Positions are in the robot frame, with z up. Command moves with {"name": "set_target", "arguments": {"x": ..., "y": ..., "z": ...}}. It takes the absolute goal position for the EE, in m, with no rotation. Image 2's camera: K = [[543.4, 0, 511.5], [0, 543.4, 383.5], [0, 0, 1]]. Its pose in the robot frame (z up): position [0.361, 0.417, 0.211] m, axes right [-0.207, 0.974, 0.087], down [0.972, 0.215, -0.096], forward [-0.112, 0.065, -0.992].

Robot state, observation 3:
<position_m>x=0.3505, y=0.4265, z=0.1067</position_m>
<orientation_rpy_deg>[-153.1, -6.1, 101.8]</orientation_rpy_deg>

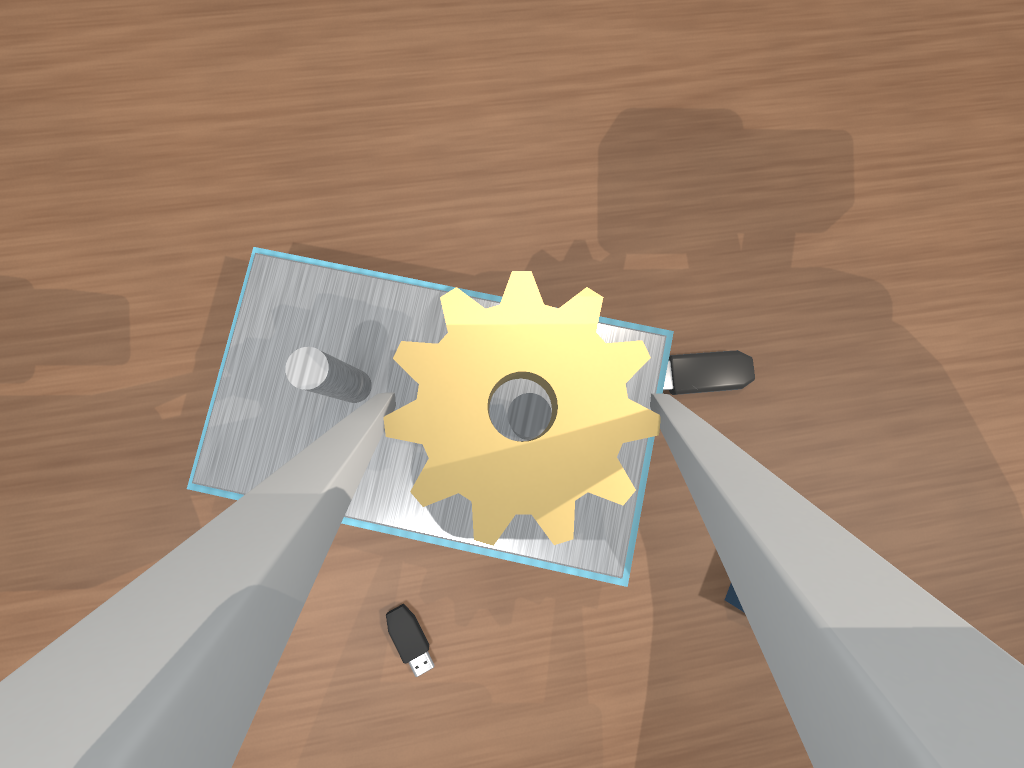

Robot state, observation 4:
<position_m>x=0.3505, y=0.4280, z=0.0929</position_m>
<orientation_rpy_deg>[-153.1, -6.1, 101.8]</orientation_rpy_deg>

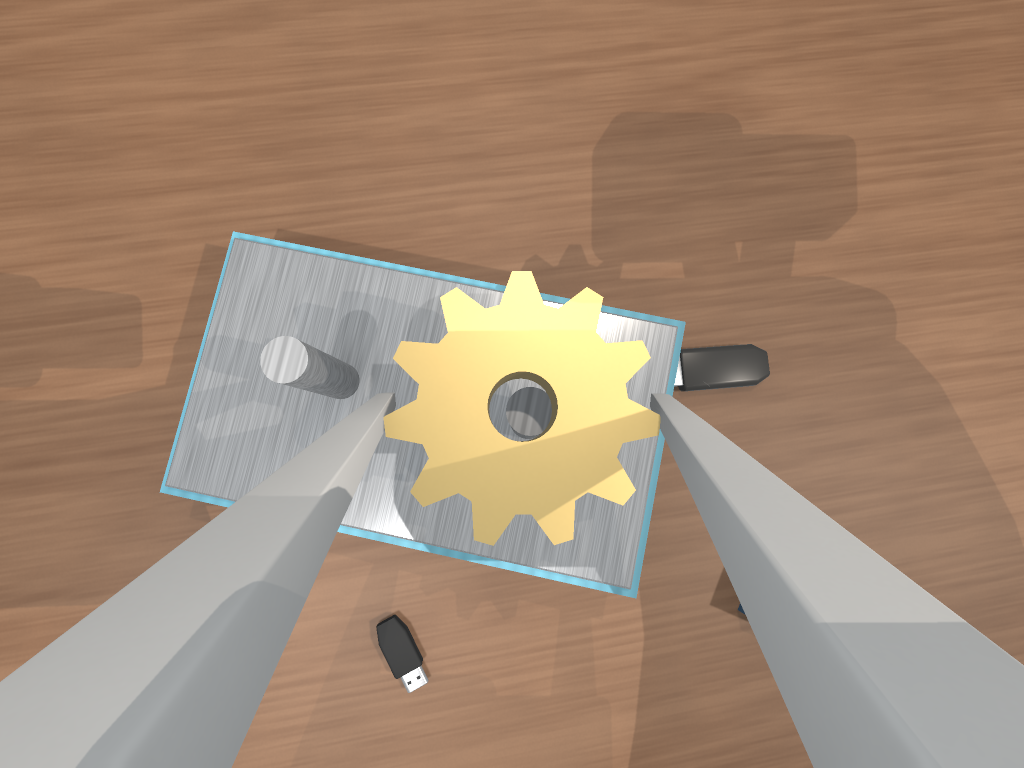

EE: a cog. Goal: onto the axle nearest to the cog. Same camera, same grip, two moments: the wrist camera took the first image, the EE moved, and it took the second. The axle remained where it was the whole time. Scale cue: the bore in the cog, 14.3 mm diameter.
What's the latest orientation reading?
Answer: [-153.1, -6.1, 101.8]
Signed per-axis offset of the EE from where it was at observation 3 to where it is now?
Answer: x=0.0000, y=0.0015, z=-0.0138
